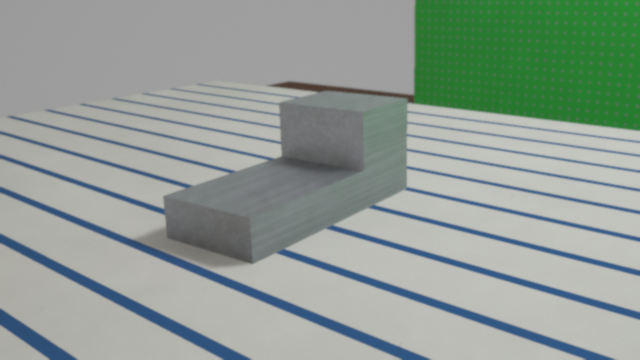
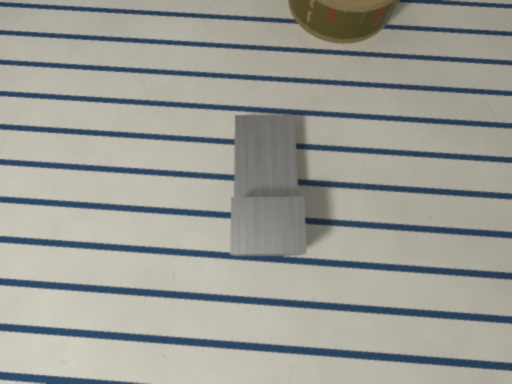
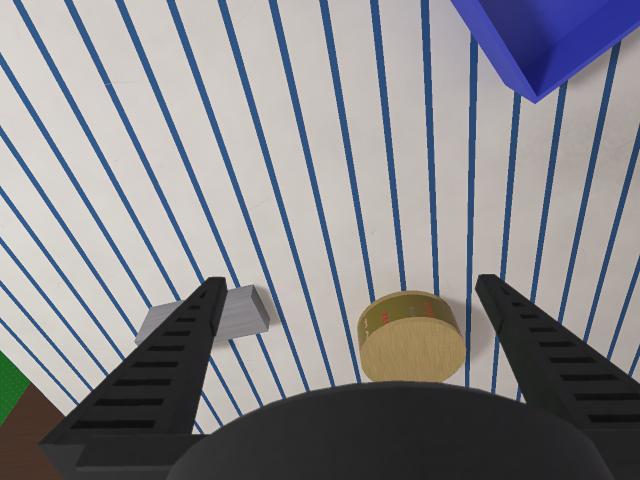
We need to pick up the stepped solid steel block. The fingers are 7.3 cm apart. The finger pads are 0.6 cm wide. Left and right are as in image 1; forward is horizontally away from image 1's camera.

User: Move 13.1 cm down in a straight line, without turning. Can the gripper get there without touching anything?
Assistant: Yes.
